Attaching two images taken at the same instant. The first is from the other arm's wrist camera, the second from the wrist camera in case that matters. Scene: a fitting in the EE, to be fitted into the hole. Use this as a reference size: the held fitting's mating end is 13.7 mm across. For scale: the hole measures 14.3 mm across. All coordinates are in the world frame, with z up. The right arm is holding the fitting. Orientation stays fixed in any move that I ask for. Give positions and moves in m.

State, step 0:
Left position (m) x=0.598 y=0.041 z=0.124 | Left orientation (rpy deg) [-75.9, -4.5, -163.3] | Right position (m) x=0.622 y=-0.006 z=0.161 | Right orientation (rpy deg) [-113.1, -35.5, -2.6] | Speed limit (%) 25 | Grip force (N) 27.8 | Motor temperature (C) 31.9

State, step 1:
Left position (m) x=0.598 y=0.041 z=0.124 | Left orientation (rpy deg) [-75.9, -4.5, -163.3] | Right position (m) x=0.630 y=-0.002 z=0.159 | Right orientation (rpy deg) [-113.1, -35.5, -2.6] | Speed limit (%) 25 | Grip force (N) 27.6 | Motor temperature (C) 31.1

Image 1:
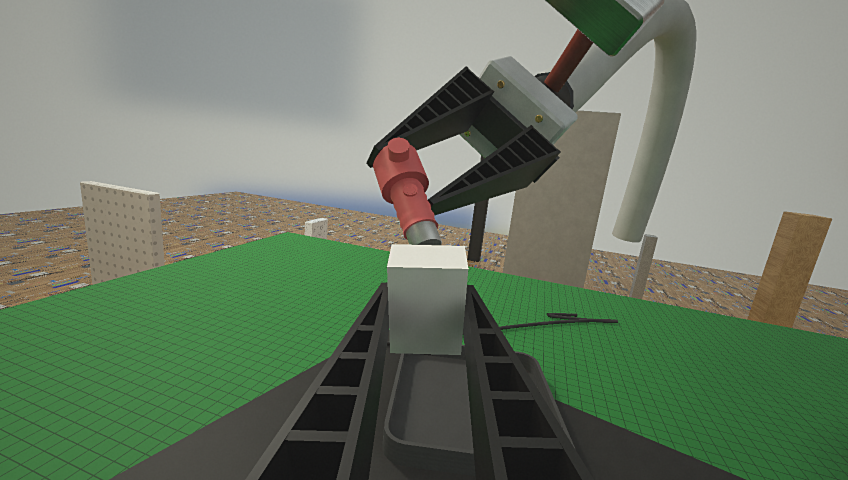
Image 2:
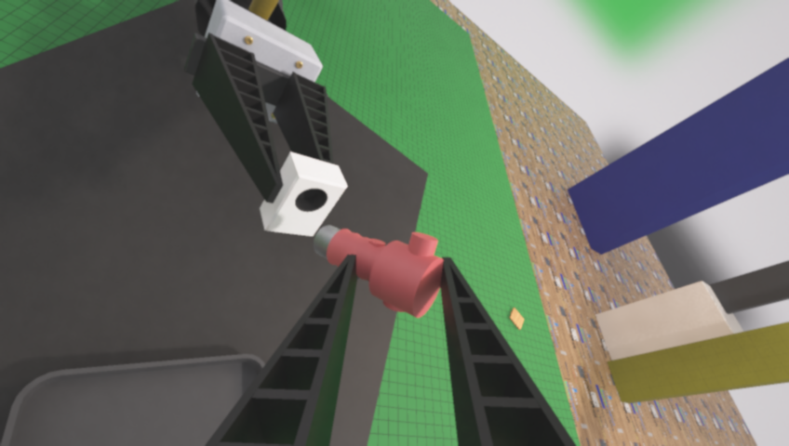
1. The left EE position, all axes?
x=0.598 y=0.041 z=0.124
